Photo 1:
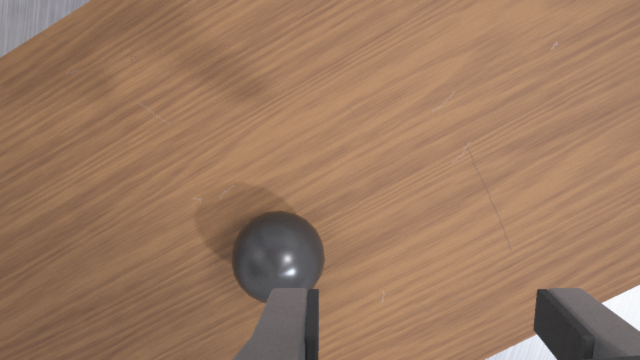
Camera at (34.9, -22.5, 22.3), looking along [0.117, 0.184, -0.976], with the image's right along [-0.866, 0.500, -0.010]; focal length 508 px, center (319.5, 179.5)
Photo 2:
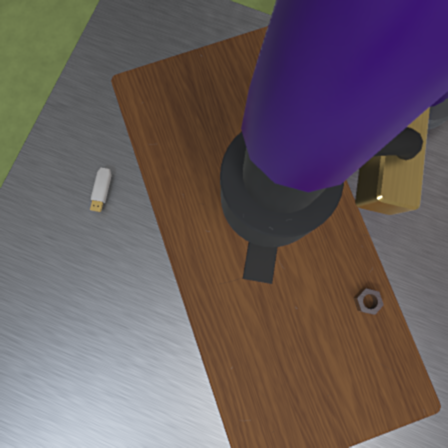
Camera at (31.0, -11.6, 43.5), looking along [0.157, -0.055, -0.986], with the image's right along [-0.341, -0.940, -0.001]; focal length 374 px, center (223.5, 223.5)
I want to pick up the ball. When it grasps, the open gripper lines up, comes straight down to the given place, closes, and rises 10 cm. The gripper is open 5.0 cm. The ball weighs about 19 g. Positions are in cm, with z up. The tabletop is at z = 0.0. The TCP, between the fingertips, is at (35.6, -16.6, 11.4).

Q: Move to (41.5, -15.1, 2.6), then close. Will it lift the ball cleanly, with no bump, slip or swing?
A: No.

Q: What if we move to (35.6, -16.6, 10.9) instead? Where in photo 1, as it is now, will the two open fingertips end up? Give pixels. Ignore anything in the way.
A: (319, 299) and (525, 299)

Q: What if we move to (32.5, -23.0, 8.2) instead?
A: (299, 7) and (489, 6)

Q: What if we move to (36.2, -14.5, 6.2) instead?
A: (334, 294) and (481, 294)
